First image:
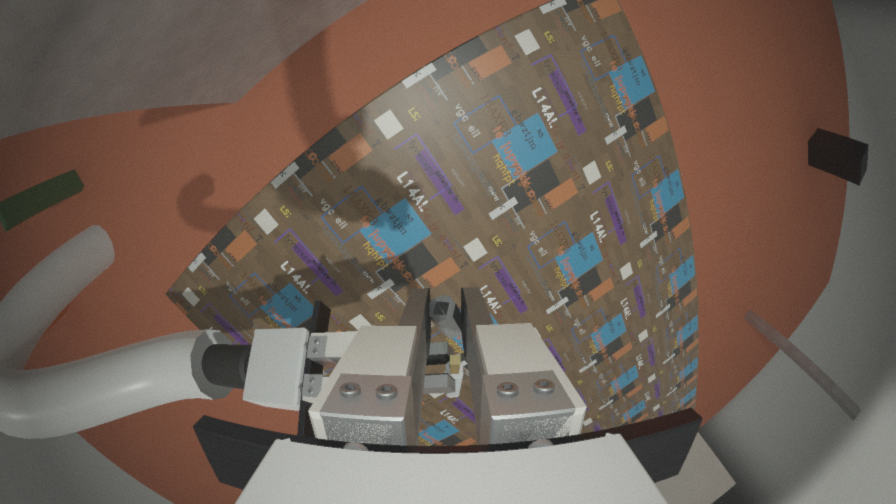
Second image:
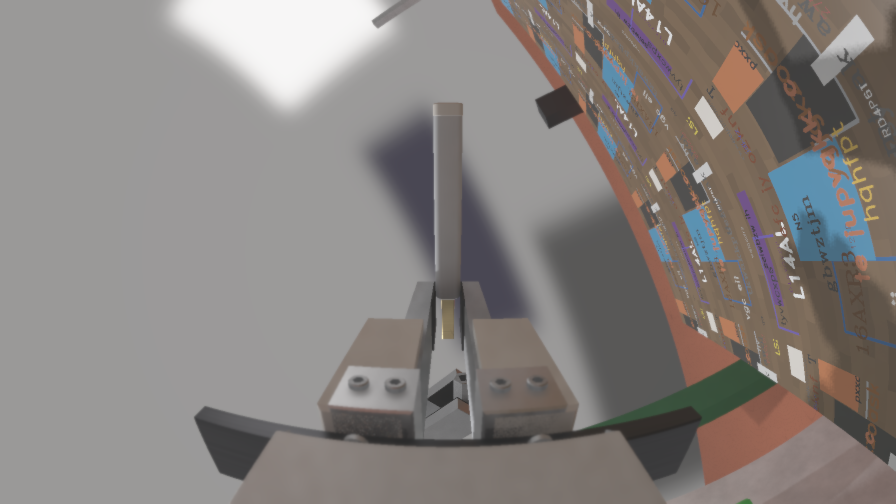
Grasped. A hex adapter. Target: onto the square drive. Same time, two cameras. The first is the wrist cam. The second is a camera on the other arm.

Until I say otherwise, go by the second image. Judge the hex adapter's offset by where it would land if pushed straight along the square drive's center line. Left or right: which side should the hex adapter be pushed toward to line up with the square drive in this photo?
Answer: left

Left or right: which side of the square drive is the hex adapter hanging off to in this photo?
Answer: right

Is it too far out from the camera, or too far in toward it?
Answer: Too far in toward the camera, 1 mm.

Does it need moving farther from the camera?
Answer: Yes.

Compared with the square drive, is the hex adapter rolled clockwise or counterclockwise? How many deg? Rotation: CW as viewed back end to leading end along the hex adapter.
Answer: 13° clockwise

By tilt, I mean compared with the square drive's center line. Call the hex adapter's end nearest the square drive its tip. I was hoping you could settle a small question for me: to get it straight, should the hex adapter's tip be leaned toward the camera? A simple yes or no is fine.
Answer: Yes

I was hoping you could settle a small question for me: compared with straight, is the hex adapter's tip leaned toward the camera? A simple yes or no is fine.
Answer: No
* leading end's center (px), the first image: (452, 326)
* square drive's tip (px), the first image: (455, 359)
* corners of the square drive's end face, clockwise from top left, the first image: (449, 354), (460, 354), (460, 364), (450, 364)
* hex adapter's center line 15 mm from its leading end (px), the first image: (446, 315)
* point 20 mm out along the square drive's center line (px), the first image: (455, 350)
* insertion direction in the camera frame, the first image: [0.00, 0.56, 0.83]
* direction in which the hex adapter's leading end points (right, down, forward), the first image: [0.23, 0.54, 0.81]
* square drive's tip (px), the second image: (448, 335)
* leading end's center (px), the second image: (465, 377)
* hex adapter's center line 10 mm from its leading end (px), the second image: (464, 391)
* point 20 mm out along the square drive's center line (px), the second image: (448, 362)
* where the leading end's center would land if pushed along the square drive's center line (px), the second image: (466, 337)
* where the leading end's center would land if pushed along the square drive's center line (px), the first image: (452, 344)

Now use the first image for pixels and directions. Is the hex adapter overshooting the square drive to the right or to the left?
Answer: left

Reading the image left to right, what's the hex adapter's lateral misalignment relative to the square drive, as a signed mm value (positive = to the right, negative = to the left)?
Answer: -2 mm
